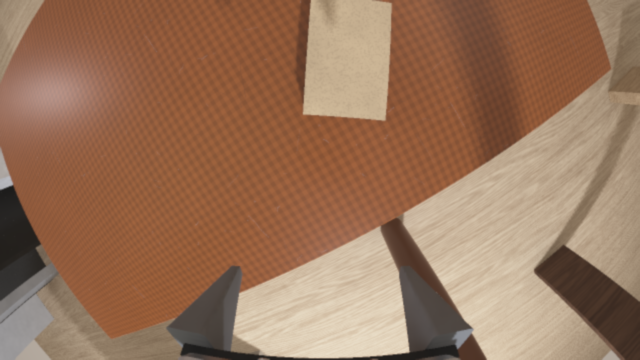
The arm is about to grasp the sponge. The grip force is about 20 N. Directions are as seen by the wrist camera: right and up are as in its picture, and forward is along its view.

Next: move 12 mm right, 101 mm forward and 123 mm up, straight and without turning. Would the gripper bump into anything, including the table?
Yes

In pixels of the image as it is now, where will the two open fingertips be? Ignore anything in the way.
(290, 86) and (376, 87)

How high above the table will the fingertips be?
3 mm

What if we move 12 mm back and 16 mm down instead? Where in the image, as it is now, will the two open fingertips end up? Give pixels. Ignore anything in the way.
(237, 311) and (404, 311)

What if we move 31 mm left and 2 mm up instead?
(183, 260) and (333, 268)
